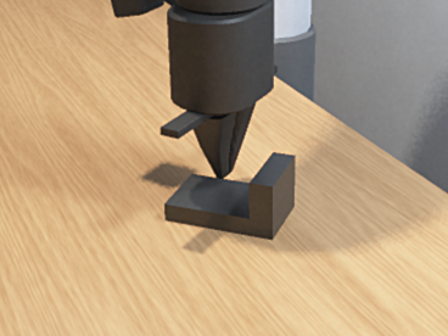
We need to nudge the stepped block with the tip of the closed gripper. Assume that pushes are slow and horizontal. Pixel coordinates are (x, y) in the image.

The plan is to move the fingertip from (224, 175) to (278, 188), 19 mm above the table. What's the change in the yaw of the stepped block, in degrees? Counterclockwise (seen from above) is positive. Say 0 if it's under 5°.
-10
